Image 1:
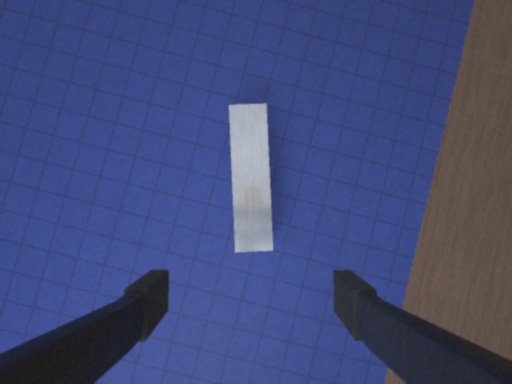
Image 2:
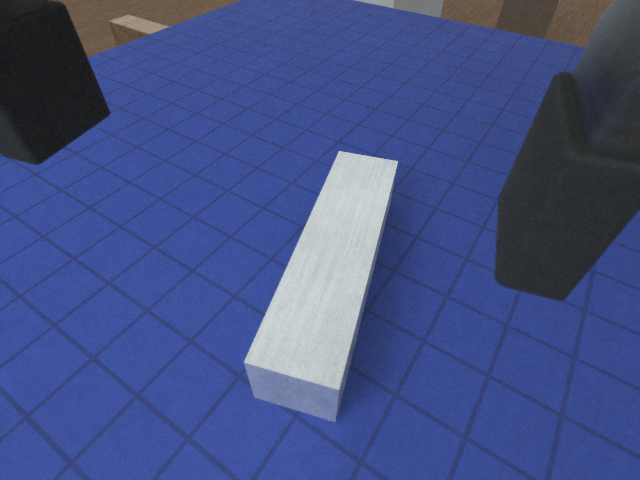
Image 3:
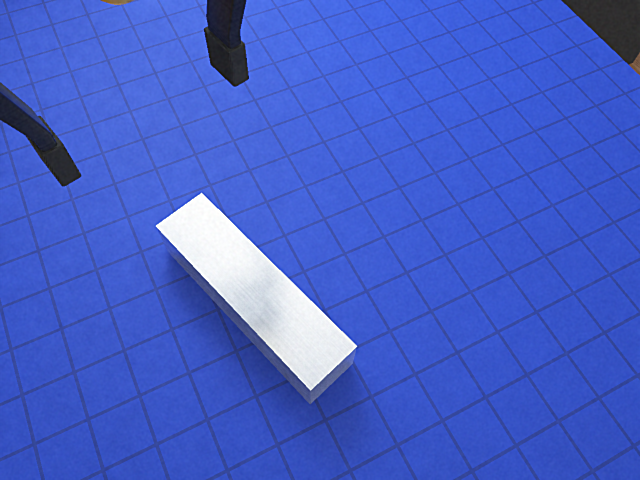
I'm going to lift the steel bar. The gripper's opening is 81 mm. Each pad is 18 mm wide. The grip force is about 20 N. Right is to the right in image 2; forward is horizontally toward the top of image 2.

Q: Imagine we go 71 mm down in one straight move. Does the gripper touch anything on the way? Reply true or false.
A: false
